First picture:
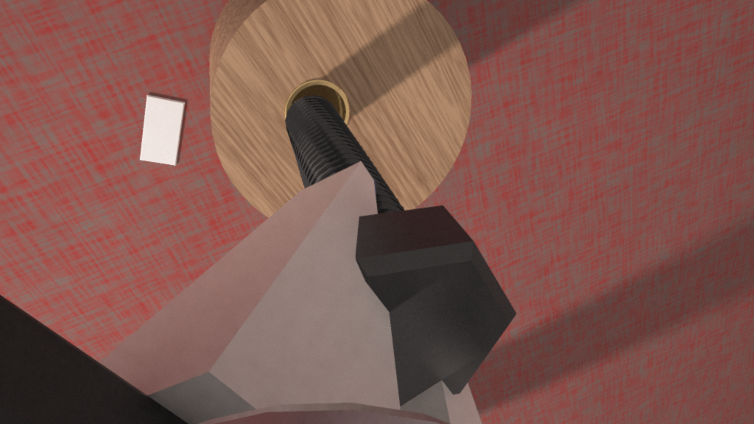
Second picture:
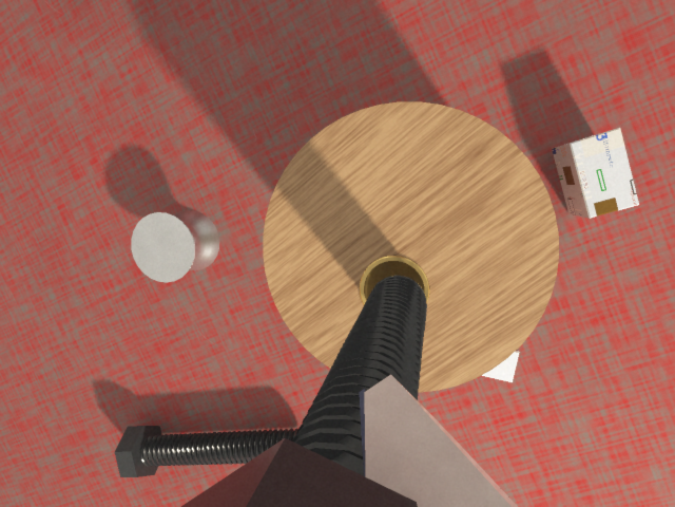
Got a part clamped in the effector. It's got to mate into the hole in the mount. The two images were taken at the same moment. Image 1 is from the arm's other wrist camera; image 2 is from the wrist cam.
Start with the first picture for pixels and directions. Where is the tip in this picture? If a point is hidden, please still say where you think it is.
(311, 121)
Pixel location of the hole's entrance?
(318, 113)
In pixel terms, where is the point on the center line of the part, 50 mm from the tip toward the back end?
(335, 170)
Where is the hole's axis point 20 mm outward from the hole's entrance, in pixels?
(329, 129)
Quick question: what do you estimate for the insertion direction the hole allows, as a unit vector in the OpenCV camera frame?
[-0.28, -0.45, 0.85]
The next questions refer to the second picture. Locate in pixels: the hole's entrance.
(393, 290)
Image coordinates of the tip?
(398, 301)
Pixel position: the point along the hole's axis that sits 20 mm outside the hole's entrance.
(388, 305)
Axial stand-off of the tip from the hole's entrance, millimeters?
4 mm
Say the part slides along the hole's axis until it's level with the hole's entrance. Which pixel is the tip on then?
(399, 299)
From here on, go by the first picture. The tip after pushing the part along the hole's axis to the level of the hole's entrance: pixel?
(309, 118)
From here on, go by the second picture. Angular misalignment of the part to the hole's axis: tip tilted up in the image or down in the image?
up
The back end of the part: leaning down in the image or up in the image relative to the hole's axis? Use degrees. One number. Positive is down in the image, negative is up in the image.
2
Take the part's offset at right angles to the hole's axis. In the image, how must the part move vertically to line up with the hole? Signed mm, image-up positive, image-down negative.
+3 mm
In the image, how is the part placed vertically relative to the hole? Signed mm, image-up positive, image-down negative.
-3 mm
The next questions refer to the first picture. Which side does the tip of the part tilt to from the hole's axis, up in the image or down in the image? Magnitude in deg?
down, 1 deg
